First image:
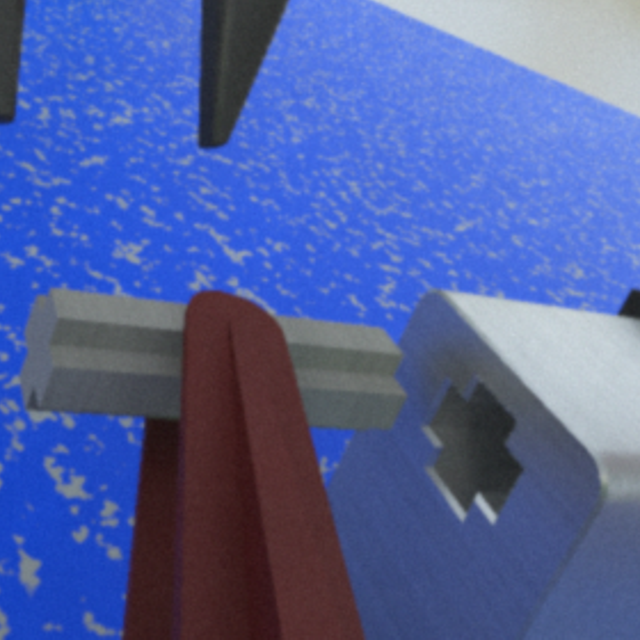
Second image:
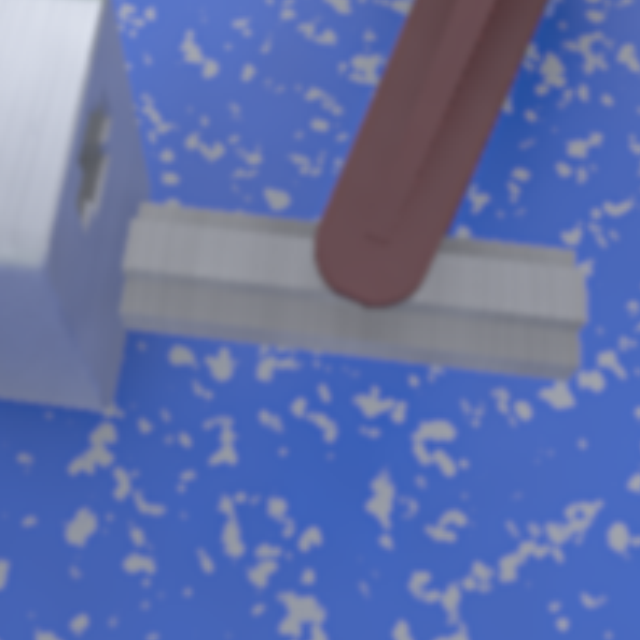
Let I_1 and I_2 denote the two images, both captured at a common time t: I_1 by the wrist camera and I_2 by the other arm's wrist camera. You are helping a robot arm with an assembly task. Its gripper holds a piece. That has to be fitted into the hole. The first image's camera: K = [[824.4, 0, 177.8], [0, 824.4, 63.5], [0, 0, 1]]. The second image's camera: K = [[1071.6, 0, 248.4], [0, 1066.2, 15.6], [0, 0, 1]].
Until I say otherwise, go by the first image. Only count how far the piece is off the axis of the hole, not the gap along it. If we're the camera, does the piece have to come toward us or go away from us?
toward us
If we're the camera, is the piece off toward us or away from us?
away from us
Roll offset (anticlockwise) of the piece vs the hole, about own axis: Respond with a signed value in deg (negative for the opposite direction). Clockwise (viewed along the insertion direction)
0
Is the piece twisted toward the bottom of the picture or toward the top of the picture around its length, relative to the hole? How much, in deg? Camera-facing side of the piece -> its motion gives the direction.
0°
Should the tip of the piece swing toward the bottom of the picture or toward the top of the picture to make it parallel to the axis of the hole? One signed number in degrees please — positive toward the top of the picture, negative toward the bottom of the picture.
0
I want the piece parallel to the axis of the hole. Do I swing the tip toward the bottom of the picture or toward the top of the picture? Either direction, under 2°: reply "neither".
neither
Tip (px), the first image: [374, 378]
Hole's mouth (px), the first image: [468, 445]
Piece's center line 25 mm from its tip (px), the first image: [243, 367]
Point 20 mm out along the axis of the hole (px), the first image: [362, 440]
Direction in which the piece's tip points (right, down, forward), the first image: [0.90, 0.22, 0.39]
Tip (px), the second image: [133, 264]
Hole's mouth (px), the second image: [95, 157]
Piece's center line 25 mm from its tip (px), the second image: [319, 286]
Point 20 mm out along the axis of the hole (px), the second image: [234, 172]
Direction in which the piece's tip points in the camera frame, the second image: [-0.99, -0.10, 0.08]
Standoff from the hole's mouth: 0.8 cm
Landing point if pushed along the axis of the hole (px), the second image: [73, 257]
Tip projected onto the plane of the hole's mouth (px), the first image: [413, 382]
